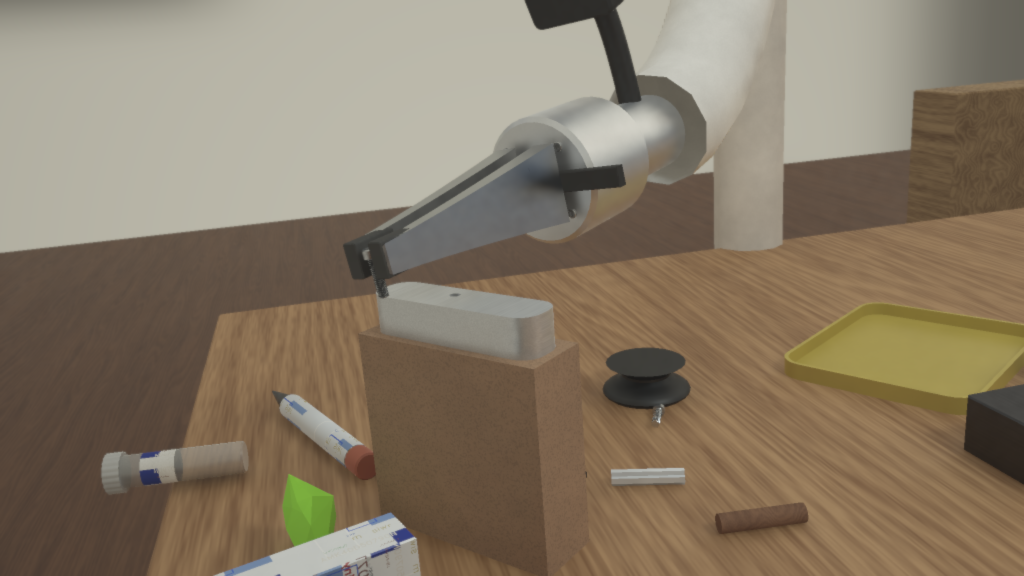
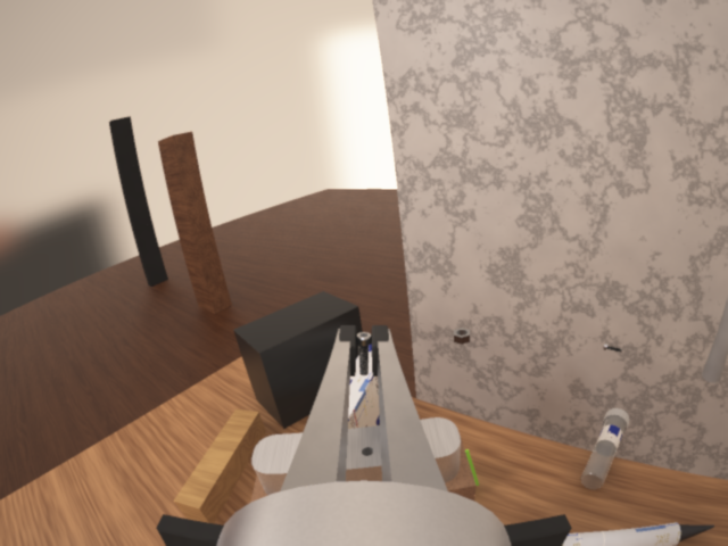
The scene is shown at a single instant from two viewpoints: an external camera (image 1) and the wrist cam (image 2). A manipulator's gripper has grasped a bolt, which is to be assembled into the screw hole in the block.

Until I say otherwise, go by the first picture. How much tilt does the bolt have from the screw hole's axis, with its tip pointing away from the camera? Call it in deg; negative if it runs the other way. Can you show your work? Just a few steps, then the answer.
If it were straight, the bolt would be seen about 74° from end-on
It's seen about 76° from end-on
Its rear end leans 76 - 74 = 2° further from the camera, so its tip points nearer to the camera
Final answer: -2
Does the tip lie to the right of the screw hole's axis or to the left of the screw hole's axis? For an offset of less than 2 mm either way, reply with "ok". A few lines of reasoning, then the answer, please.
Tip at [384, 296], screw hole at [454, 295]
Gap along the axis ≈ 11.6 mm
Pushed straight in, it lands at [387, 322]
Its miss has a component of 70.2 px to the left
Scale that way ≈ 2.24 px/mm
Offset = 70.2 / 2.24 = 31.3 mm
Final answer: left
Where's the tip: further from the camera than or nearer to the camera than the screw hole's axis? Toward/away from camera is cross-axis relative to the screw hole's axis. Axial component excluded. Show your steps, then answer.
The first picture: tip at [384, 296], screw hole at [454, 295]
The second picture: tip at [364, 373], screw hole at [367, 451]
Let g be the gap along the axis, d the offset away from the first picture's camera, and s the offset to the right in the first picture
s ≈ -31.4 mm
In the first picture it looks 2.0 mm out along the axis: 0.96 g + 0.28 d + 0.01 s = 2.0
In the second picture it looks 39.9 mm out along the axis: 0.68 g - 0.57 d - 0.45 s = 39.9
Solving: g = 11.6 mm, d = -31.4 mm
Final answer: nearer
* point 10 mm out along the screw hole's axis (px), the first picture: [452, 274]
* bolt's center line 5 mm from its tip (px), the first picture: [380, 285]
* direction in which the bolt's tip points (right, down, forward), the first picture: [0.22, 0.94, 0.26]
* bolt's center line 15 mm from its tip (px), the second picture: [364, 347]
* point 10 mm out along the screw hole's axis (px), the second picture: [364, 436]
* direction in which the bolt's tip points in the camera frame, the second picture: [0.00, 0.96, 0.28]
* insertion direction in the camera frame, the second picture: [0.13, 0.92, 0.36]
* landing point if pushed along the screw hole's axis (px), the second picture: [366, 390]
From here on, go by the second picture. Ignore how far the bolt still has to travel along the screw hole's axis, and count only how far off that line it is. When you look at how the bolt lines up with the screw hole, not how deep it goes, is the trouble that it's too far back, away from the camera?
Yes
